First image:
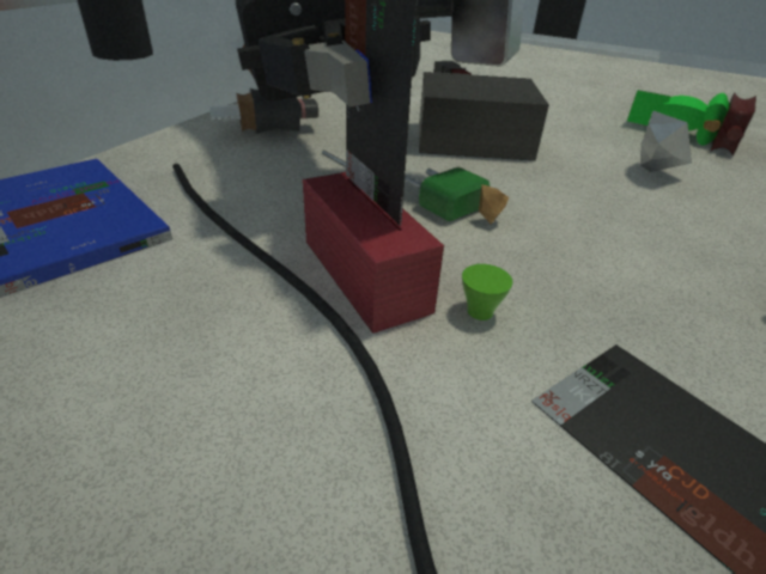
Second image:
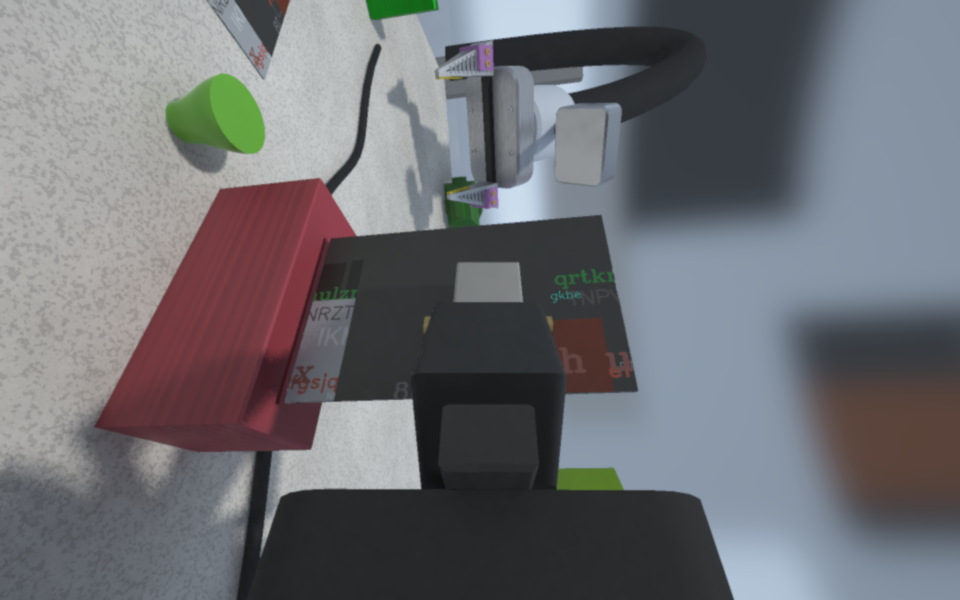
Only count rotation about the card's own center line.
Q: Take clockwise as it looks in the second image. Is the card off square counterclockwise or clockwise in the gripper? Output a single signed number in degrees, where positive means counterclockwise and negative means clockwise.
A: +10
